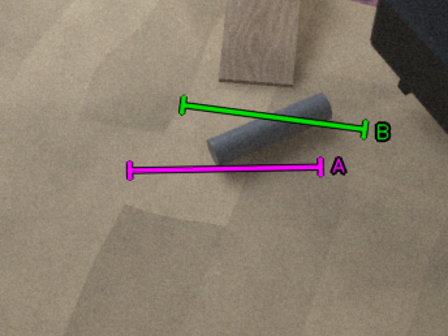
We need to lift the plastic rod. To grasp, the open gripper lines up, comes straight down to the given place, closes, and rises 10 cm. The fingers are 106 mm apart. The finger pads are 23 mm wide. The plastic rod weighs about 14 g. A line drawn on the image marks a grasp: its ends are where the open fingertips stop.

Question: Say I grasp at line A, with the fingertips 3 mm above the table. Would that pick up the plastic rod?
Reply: No
